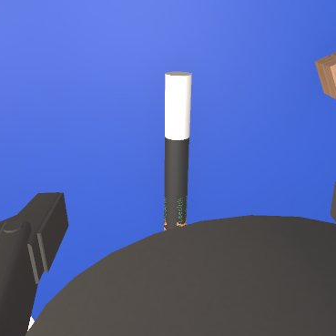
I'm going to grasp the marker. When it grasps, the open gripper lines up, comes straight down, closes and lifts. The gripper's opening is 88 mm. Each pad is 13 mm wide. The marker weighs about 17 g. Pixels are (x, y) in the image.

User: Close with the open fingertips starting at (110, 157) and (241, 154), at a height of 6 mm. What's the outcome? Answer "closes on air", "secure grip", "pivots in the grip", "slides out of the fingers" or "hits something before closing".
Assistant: secure grip
